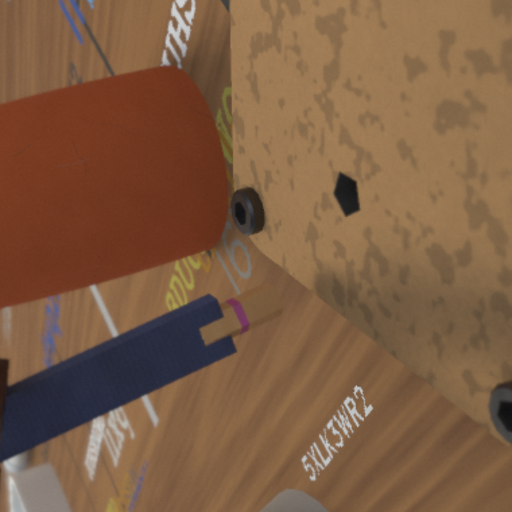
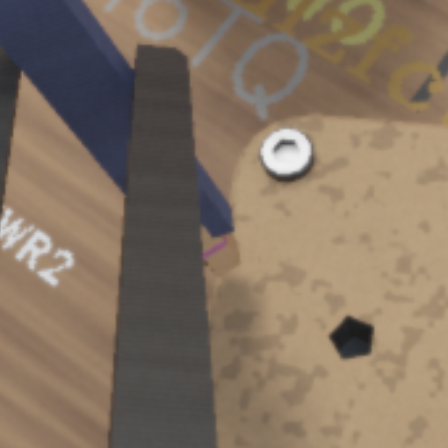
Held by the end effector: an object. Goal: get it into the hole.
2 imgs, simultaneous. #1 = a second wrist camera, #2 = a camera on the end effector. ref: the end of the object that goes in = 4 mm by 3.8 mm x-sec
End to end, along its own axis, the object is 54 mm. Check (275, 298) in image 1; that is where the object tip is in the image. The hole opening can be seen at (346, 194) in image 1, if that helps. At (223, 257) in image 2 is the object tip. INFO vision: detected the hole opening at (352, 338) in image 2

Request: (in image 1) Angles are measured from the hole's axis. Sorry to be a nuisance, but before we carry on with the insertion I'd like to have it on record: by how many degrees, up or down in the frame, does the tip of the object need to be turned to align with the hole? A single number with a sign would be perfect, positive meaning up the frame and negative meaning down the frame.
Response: -7.9°

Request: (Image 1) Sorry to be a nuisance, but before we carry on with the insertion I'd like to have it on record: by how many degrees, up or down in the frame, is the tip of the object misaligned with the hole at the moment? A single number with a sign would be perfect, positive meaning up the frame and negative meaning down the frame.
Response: +7.9°

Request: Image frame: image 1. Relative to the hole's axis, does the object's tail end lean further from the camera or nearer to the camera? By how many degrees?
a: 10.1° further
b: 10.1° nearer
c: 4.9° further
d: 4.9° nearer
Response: a

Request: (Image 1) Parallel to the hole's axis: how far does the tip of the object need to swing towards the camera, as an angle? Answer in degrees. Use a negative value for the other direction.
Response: -10.1

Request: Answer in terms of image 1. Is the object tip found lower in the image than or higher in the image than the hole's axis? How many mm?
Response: 8 mm lower

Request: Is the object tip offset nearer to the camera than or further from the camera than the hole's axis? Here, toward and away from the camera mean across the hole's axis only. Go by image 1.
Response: further

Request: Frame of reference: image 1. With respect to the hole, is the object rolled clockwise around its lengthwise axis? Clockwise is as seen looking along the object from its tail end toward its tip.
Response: no
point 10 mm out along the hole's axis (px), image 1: (256, 221)
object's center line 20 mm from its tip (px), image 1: (110, 375)
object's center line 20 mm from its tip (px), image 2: (146, 158)
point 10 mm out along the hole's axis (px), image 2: (343, 303)
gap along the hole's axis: 5 mm
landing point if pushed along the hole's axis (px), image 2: (230, 275)
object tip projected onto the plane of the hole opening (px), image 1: (313, 286)

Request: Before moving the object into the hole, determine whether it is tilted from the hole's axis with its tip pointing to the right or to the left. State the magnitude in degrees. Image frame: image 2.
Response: 9.1° right
